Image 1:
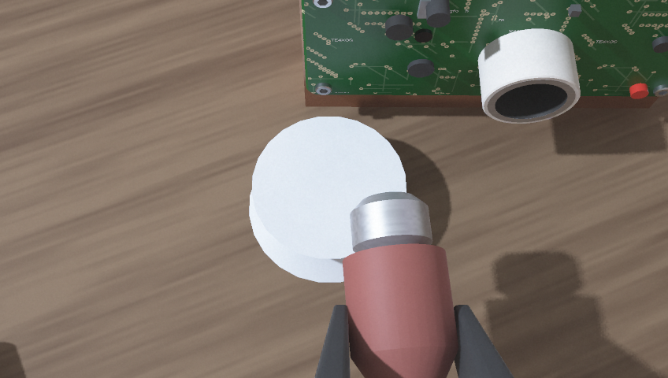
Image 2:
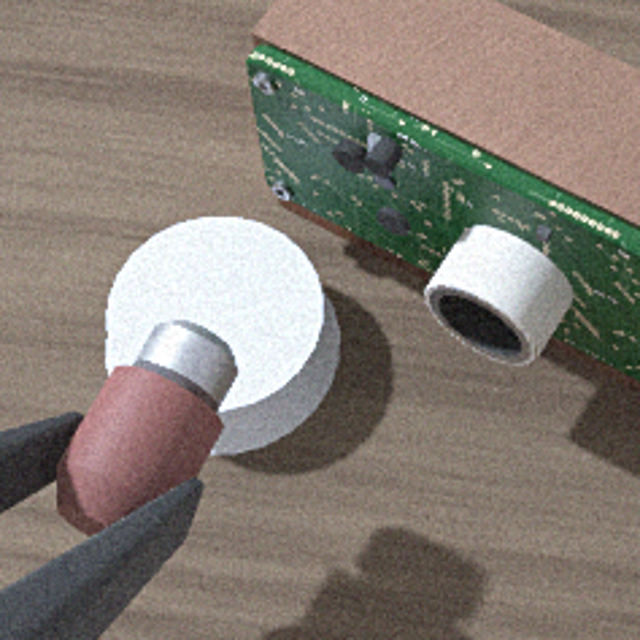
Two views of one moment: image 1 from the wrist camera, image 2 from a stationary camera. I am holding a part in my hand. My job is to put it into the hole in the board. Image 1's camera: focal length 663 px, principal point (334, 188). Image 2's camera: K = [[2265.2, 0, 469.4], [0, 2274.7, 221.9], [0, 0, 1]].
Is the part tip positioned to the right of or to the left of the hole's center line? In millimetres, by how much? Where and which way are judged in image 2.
44.0 mm left
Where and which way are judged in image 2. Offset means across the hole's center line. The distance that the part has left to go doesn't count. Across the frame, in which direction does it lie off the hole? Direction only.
left
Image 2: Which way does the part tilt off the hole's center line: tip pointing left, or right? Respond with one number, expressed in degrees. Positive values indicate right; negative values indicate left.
-5
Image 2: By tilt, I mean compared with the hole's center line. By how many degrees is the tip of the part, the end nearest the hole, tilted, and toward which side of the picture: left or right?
5° to the left
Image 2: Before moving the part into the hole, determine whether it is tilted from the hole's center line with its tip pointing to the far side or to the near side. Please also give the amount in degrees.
1 degree to the near side
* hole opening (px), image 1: (530, 102)
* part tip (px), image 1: (387, 200)
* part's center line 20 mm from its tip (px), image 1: (396, 283)
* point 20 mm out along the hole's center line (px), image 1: (539, 167)
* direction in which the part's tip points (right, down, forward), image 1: [-0.08, -0.94, 0.33]
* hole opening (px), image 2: (479, 325)
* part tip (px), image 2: (203, 338)
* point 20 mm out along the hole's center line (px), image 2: (429, 404)
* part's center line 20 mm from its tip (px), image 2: (153, 425)
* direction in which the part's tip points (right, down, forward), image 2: [0.43, -0.81, 0.39]
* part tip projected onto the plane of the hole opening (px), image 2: (298, 203)
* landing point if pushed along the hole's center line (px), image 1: (383, 76)
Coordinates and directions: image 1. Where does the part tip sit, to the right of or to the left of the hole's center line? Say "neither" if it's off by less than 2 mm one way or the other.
left
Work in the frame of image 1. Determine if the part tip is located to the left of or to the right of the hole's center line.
left
